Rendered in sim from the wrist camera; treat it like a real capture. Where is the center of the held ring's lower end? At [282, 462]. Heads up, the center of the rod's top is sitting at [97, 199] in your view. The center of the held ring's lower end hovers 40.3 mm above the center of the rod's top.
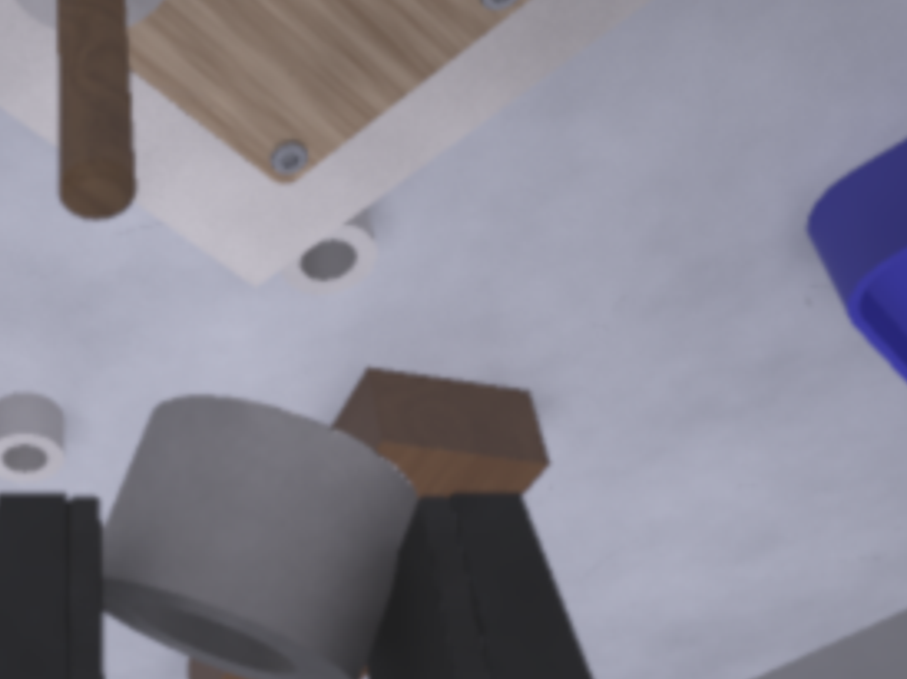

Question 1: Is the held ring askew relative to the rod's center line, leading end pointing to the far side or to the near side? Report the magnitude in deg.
near side, 17.0°
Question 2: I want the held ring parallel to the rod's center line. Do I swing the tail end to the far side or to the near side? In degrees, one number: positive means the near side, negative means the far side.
+17.0
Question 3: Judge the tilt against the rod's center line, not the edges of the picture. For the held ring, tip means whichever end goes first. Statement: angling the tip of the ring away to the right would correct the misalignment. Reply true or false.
false
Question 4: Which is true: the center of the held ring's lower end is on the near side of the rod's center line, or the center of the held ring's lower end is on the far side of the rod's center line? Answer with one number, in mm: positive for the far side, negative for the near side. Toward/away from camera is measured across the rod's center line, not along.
-5.7
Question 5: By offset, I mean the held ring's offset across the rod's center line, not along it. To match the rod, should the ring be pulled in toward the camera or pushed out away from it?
Pushed out
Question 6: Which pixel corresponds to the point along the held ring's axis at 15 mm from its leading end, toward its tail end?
[217, 632]
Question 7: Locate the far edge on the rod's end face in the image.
[100, 219]
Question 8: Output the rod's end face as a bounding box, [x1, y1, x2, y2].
[71, 178, 123, 220]
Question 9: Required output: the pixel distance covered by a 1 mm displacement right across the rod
9.6
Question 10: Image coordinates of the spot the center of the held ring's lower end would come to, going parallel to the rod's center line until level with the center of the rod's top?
[239, 139]
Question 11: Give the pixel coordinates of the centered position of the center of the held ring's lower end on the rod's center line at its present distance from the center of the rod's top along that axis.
[107, 517]
